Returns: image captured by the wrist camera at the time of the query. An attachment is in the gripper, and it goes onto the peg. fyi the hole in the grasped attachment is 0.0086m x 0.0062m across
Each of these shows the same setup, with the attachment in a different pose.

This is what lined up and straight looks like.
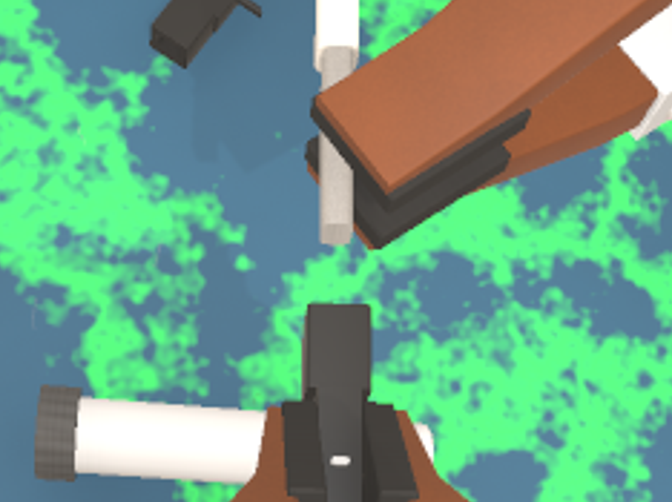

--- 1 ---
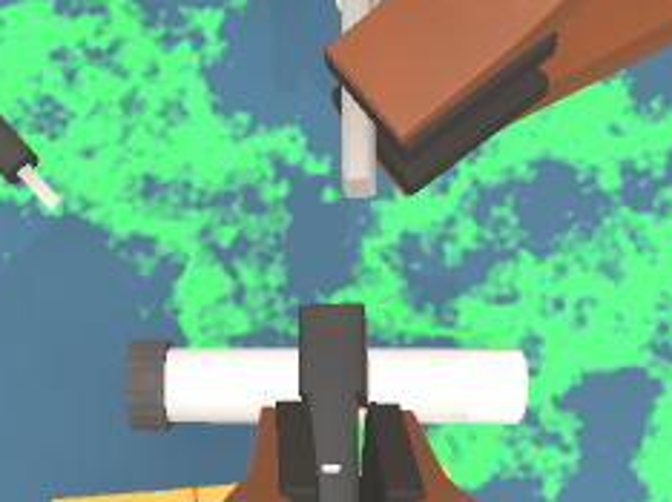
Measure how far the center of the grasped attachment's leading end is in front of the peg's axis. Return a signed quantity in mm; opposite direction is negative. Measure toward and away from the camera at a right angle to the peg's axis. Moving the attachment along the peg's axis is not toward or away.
0
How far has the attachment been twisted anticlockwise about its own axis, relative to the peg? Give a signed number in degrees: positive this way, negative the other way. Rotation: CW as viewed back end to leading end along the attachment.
-1
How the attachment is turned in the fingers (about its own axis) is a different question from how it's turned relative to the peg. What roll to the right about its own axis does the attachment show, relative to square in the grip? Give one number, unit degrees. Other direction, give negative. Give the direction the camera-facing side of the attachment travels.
-10
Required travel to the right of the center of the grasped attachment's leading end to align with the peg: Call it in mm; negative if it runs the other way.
+5
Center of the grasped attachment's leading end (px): [334, 315]
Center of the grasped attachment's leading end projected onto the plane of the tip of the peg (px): [333, 189]

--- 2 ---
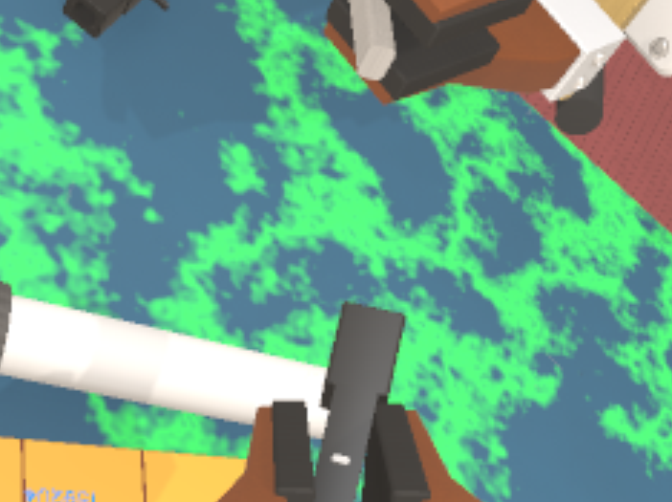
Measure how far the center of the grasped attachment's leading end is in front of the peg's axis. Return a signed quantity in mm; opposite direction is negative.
-5
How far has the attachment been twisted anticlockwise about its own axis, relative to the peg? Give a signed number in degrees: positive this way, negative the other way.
+18
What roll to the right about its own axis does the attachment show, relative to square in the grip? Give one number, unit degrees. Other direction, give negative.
-1
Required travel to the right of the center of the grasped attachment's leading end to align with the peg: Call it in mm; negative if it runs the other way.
+6
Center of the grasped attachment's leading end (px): [370, 322]
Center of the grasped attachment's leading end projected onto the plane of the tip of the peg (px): [345, 88]

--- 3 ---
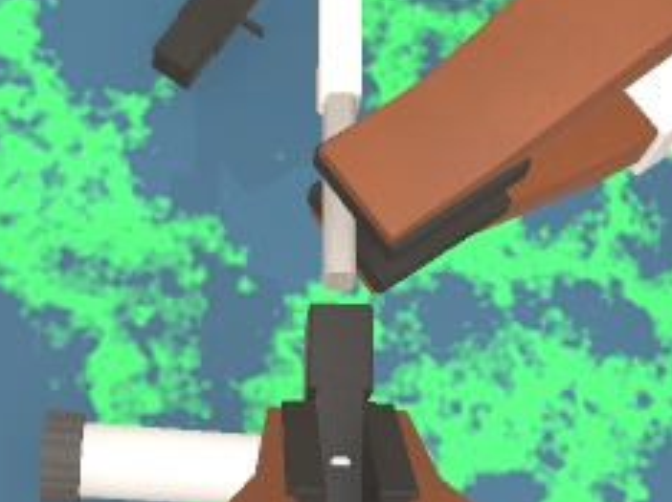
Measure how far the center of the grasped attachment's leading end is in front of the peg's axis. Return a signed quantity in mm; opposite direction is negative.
+5
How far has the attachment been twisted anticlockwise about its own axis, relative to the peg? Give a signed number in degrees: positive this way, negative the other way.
0
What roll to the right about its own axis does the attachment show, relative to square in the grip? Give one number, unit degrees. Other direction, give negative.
0
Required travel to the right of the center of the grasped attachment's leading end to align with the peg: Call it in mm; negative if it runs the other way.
0
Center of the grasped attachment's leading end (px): [337, 318]
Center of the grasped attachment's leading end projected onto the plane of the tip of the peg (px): [338, 270]

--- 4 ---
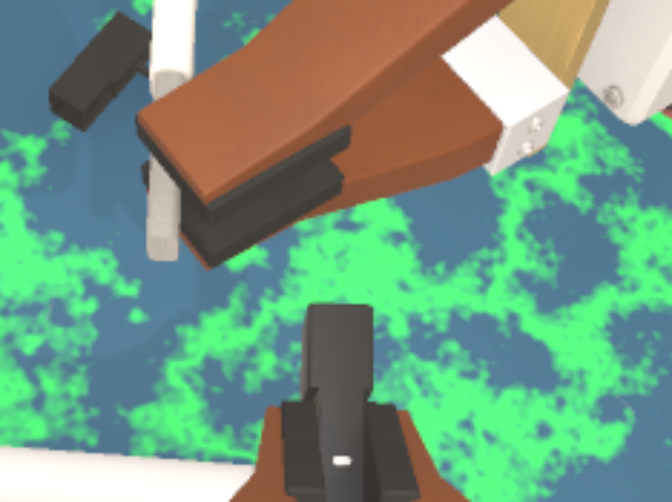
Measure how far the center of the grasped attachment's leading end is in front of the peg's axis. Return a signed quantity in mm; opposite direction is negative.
-1
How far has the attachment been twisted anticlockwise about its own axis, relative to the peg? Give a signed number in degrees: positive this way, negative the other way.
-2
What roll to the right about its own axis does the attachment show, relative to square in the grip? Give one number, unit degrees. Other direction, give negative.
+2
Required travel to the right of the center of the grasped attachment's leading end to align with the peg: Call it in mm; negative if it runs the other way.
-31
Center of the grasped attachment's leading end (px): [335, 318]
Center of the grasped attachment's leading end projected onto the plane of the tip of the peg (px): [335, 254]

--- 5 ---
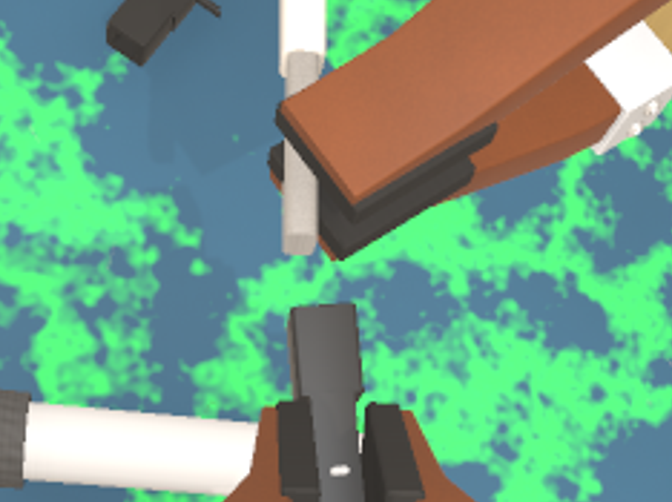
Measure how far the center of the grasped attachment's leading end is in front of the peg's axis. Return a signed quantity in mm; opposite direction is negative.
-1
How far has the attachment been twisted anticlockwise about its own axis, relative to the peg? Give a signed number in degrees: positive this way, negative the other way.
+3
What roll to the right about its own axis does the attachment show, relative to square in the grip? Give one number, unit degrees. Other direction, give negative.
0
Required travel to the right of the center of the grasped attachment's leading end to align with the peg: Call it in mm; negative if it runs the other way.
-4
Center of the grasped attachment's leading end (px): [319, 314]
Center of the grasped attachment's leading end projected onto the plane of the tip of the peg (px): [320, 245]
